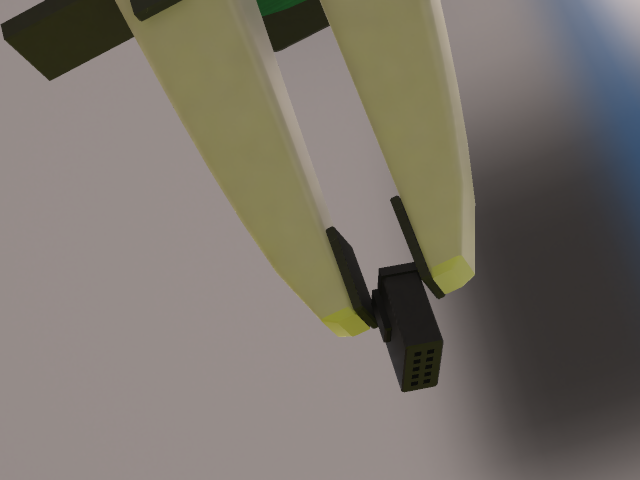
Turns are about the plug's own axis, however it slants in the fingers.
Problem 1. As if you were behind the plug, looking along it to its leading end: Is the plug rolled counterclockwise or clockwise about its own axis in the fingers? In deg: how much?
counterclockwise, 25 deg
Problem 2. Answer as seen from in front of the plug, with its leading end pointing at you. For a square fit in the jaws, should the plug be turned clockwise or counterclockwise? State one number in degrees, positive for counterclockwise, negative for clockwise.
25
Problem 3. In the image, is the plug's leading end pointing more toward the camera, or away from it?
toward
